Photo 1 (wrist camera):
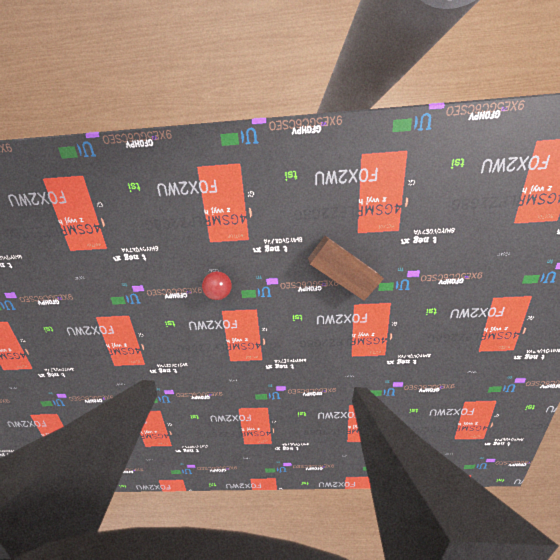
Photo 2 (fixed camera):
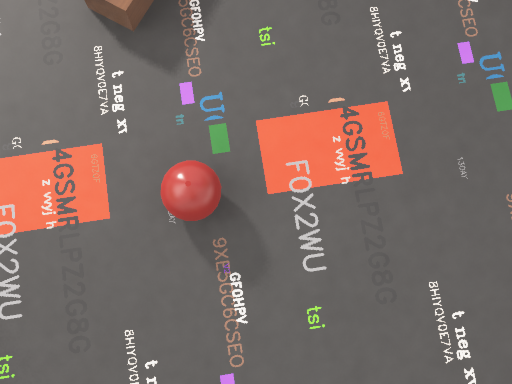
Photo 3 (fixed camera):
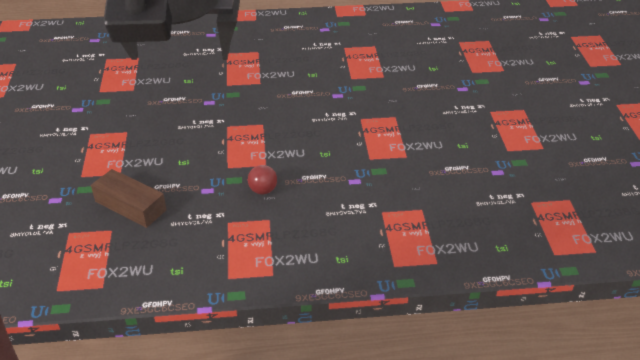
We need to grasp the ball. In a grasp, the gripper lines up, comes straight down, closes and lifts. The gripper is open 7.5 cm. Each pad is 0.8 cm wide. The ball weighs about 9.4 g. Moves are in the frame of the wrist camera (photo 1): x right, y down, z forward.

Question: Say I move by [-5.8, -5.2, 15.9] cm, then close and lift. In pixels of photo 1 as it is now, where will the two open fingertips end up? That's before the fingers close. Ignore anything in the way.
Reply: [180, 269] and [250, 271]

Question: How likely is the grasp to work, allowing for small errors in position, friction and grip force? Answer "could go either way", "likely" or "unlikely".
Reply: unlikely
